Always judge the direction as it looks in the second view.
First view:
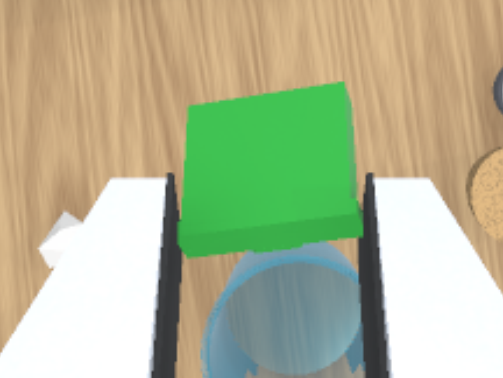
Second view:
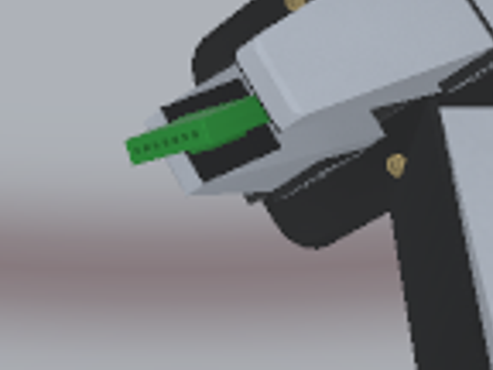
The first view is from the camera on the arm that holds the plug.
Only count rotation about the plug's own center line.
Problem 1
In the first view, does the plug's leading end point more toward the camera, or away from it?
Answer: Away
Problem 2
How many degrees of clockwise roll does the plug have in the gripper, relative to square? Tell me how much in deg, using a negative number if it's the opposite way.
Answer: 15
